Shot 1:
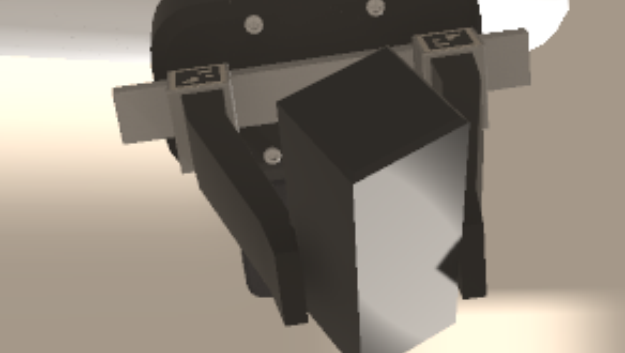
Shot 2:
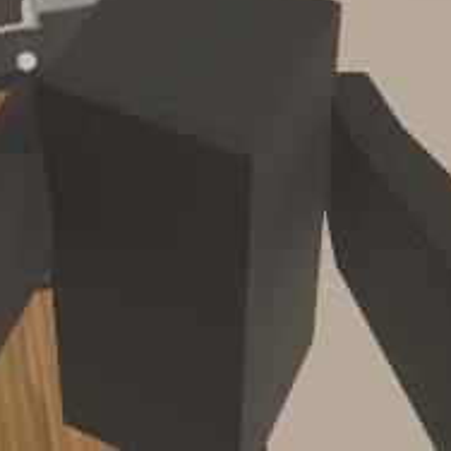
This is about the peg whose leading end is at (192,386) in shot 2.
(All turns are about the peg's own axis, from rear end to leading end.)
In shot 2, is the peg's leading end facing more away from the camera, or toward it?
away

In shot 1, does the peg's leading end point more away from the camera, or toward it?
toward

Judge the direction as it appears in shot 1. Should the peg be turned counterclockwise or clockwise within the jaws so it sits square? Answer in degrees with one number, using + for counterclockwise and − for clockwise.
-25
